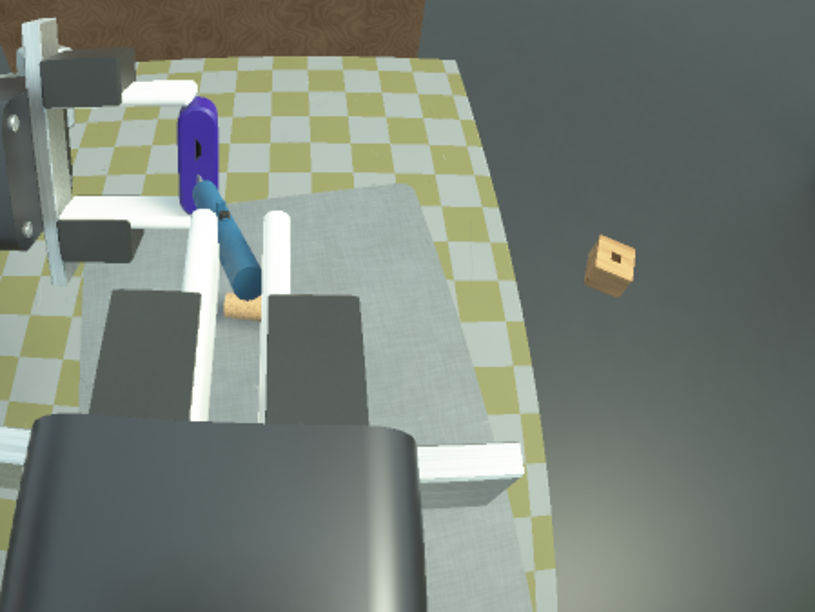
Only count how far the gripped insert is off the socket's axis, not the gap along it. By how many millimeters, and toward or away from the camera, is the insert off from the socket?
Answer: 1.5 mm away from the camera.
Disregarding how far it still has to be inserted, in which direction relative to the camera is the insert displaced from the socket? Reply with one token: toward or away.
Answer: away
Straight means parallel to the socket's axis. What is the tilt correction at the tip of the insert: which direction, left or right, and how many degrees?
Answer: Right, 10.7°
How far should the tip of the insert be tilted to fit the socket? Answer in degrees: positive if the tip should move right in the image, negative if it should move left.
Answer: +10.7°
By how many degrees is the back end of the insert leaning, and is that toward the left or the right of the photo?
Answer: 10.7°, toward the right.
